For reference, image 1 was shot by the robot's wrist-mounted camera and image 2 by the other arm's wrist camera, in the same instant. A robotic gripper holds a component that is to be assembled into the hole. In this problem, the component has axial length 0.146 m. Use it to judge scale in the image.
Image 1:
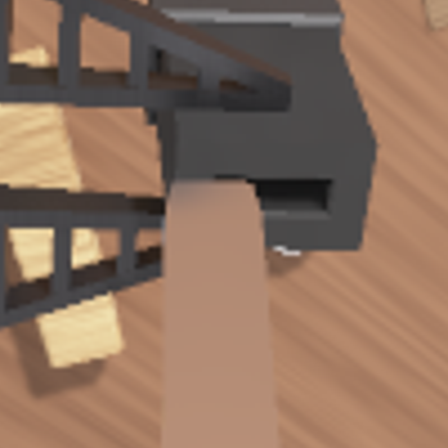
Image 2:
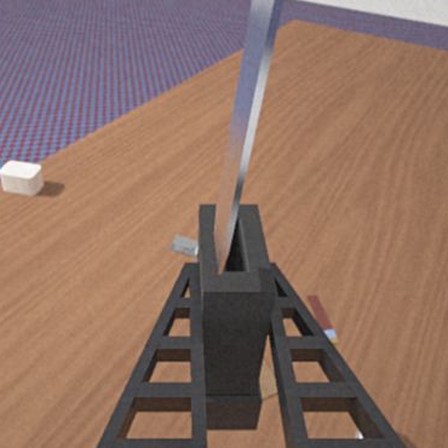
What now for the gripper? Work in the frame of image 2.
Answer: Swing the component's back end 5° left and 2° farther from the camera, pivoting on its leading end. Move the component 3 mm right and 10 mm farther from the camera. Then slide it straight in.
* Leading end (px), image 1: (212, 183)
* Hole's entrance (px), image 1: (271, 196)
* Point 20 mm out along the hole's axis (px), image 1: (287, 265)
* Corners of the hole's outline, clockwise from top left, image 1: (215, 178), (331, 182), (326, 214), (212, 211)
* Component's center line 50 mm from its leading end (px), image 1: (219, 414)
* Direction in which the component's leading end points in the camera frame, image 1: [0.06, -0.68, 0.73]
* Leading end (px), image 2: (217, 253)
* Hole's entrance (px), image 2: (233, 243)
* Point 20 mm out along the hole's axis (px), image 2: (239, 179)
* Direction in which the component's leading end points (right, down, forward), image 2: [-0.07, 0.81, 0.58]
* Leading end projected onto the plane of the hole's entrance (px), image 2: (215, 274)
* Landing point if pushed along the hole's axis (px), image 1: (208, 161)
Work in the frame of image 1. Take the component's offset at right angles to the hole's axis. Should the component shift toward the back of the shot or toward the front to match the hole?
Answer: Toward the back
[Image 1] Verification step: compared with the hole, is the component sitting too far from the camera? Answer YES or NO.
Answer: NO
